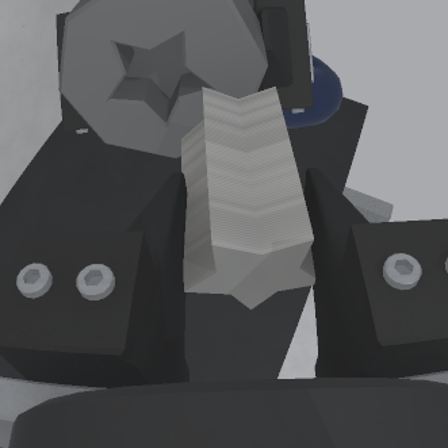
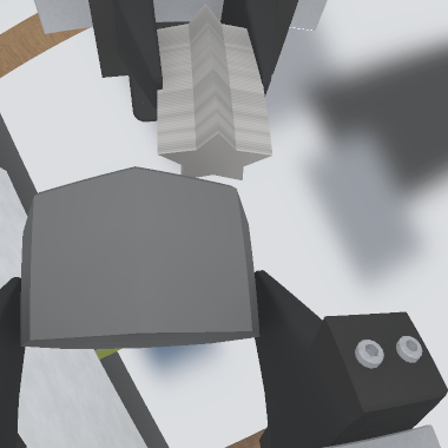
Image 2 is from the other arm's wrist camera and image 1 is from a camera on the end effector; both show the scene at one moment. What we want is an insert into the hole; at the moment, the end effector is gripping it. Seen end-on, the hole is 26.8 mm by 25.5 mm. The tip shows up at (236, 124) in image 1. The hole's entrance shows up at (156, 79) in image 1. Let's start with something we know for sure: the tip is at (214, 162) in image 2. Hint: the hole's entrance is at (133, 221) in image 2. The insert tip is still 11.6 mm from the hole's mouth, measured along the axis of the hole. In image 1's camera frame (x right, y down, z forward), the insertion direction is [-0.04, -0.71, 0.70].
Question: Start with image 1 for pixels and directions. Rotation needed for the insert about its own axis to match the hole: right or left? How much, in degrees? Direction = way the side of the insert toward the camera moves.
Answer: left, 8°
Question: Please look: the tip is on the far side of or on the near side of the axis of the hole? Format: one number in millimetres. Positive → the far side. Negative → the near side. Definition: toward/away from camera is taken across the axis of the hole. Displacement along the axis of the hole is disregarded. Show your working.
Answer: Image 1: tip at (236, 124), hole at (156, 79)
Image 2: tip at (214, 162), hole at (133, 221)
Let g be the gap along the axis, d the offset away from image 1's camera, and s the offset to the right in image 1
s ≈ 20.6 mm
In image 1 it looks 5.6 mm out along the axis: 0.51 g + 0.84 d - 0.16 s = 5.6
In image 2 it looks 13.6 mm out along the axis: 0.93 g + 0.36 d + 0.08 s = 13.6
Solving: g = 11.4 mm, d = 3.6 mm
Answer: 3.6
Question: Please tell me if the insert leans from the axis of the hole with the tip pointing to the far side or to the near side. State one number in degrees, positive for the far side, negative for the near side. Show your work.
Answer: If it were straight, the insert would be seen about 36° from end-on
It's seen about 41° from end-on
Its rear end leans 41 - 36 = 5° to the far side, so its tip points to the near side
Answer: -5
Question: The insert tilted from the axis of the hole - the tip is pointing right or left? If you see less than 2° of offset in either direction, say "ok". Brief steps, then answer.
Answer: Tip at (236, 124)
30 mm back along its center line: (250, 228)
If it were straight, that would be at (240, 220)
The difference has a component of 11.9 px right
At about 5.28 px/mm, that's 11.9 / 5.28 = 2.3 mm
Its rear end leans asin(2.3 / 30) = 4° that way, so its tip points left
Answer: left
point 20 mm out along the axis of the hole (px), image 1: (144, 126)
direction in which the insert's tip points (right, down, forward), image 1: [-0.10, -0.76, 0.64]
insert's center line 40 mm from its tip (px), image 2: (205, 40)
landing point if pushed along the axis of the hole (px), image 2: (220, 206)
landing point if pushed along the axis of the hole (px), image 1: (235, 98)
